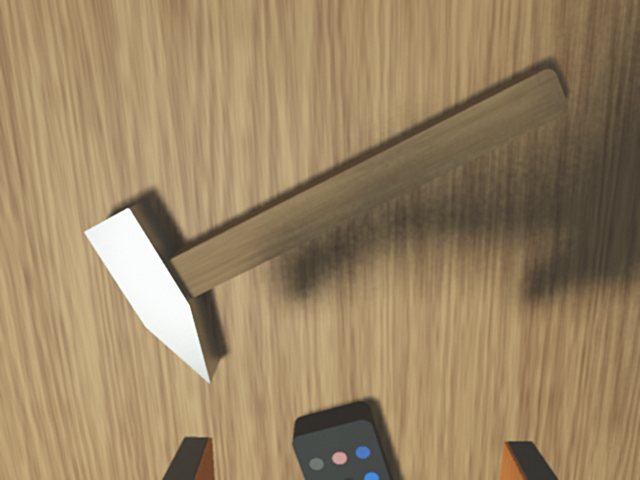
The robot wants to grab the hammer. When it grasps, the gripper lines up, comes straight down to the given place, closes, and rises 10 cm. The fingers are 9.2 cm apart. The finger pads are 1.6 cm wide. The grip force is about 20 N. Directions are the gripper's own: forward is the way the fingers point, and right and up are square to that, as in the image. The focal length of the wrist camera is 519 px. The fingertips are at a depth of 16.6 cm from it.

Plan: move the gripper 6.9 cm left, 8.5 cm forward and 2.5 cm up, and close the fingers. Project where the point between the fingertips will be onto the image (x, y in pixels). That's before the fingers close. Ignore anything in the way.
[200, 289]

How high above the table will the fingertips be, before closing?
1.0 cm

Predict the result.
It's held firmly, and lifts cleanly.
